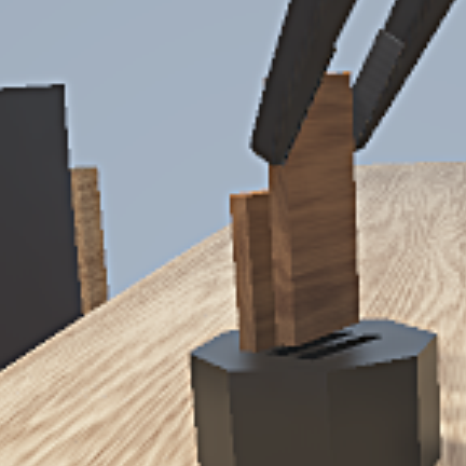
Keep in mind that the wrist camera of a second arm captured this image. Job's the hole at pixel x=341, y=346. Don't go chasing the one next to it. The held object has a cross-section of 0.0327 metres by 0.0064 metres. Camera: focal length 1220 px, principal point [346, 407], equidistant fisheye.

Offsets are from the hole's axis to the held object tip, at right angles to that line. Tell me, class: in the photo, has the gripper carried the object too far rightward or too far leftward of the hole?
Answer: It has carried it too far leftward.
